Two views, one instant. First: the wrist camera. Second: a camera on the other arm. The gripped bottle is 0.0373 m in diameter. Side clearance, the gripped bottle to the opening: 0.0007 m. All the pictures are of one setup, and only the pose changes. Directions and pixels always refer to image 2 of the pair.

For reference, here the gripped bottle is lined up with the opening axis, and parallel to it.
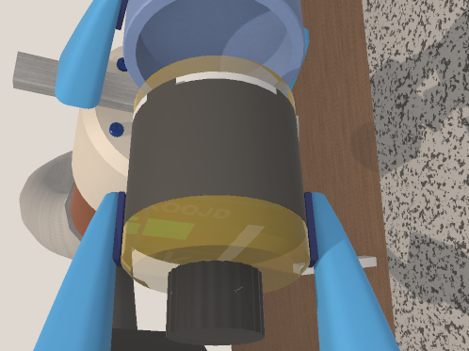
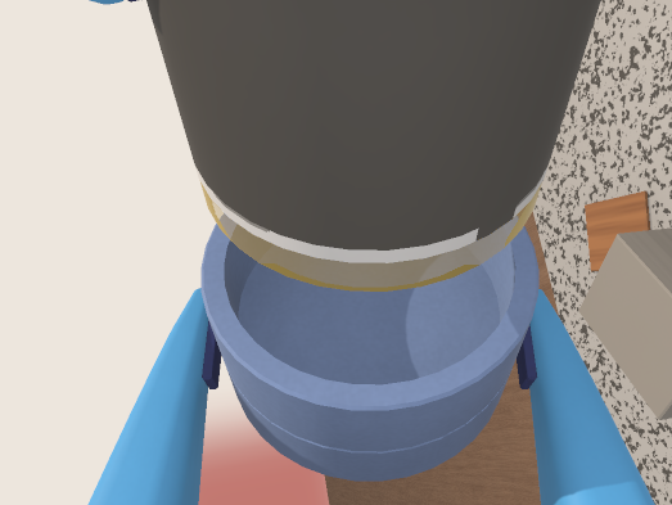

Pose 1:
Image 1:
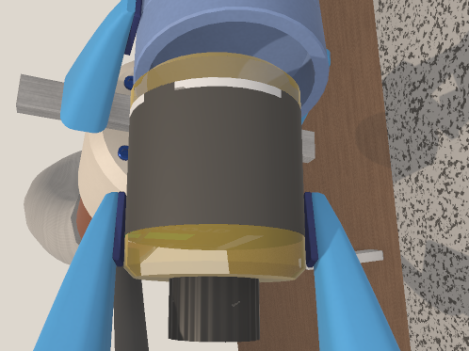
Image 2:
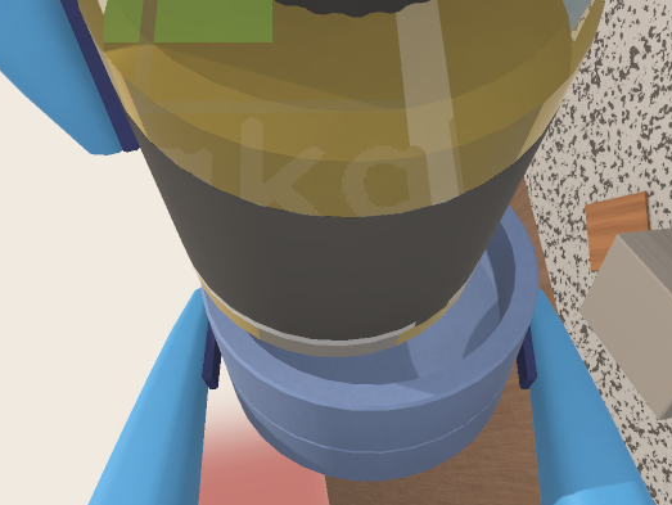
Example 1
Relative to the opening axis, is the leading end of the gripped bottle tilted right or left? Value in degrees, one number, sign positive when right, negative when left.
-3
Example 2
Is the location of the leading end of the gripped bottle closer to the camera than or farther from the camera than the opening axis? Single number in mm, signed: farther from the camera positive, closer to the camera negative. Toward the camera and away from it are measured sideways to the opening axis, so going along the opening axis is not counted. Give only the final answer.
2.0
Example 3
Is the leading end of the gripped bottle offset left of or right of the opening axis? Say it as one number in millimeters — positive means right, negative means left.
-4.5
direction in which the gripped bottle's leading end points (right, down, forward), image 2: [-0.05, 0.38, 0.92]
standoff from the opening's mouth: 4.0 mm

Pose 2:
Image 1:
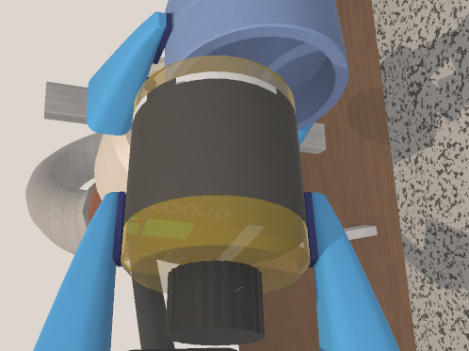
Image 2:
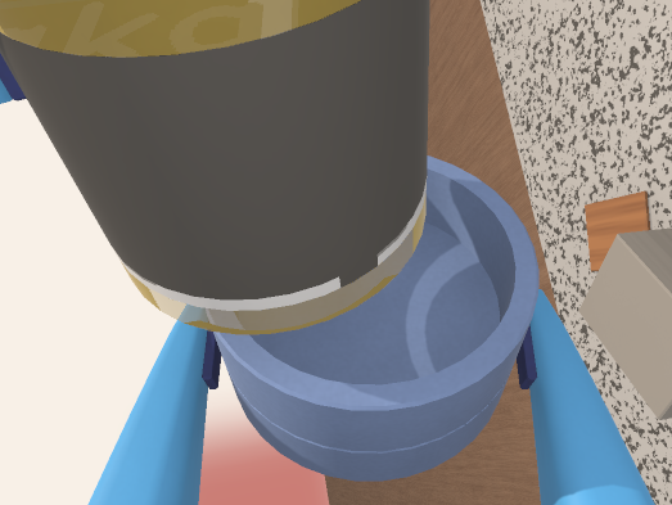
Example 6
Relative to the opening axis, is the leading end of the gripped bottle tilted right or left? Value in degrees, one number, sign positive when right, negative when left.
4
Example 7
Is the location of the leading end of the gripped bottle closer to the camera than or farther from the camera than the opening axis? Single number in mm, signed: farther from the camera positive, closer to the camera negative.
1.3
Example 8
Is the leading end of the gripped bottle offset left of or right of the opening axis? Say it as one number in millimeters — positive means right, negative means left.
-11.6
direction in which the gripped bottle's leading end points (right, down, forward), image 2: [0.08, 0.61, 0.79]
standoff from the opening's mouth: 6.4 mm

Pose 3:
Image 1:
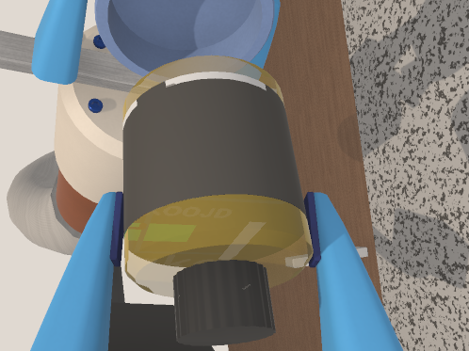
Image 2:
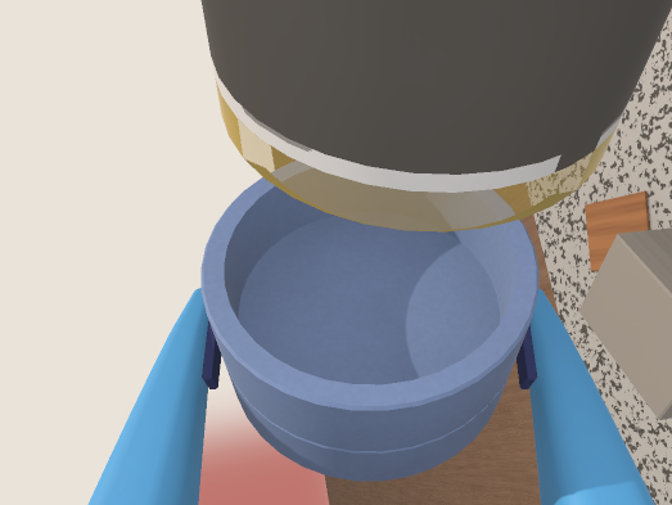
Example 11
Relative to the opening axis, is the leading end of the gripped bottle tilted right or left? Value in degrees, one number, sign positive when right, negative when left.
-2
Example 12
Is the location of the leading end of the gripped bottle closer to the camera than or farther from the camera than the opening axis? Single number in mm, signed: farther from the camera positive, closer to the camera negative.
-1.3
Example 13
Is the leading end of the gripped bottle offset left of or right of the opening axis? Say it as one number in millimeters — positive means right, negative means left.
4.2
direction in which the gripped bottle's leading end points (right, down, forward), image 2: [-0.03, 0.59, 0.81]
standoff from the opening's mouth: 24.5 mm

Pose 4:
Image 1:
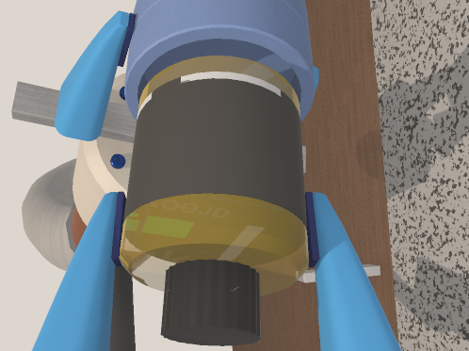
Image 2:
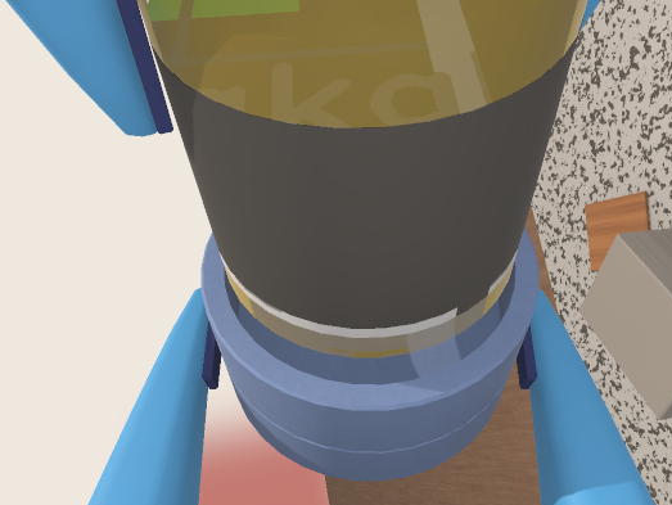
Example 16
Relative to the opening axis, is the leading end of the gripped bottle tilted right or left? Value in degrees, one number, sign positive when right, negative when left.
1
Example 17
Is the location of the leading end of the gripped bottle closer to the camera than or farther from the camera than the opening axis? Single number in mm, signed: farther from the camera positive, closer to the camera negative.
0.3
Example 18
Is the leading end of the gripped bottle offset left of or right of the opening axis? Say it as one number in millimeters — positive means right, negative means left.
-0.1
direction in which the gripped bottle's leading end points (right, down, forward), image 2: [0.03, 0.58, 0.81]
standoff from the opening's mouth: 2.3 mm

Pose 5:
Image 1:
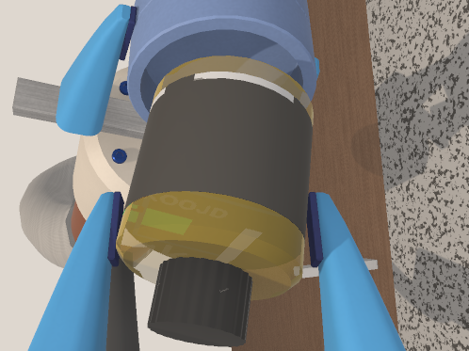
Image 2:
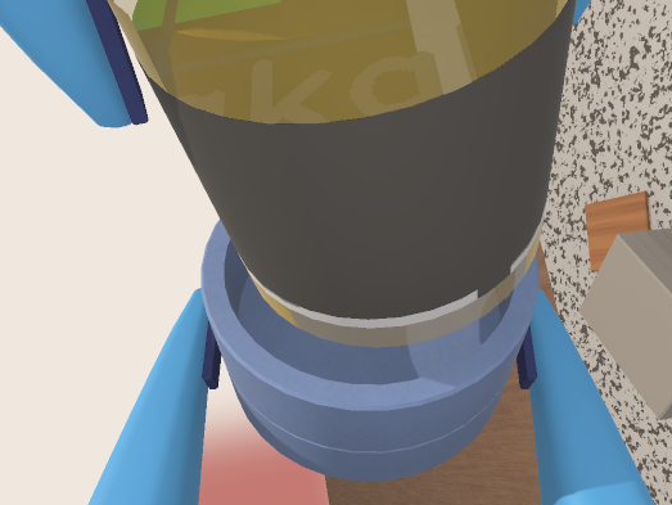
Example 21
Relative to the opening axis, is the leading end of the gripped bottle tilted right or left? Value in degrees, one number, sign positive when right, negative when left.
8
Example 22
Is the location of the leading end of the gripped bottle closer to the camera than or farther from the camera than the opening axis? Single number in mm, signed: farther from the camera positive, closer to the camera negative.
1.0
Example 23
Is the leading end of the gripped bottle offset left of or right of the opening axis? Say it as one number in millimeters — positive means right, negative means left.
2.6
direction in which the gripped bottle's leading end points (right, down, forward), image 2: [0.16, 0.54, 0.83]
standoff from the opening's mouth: 4.6 mm
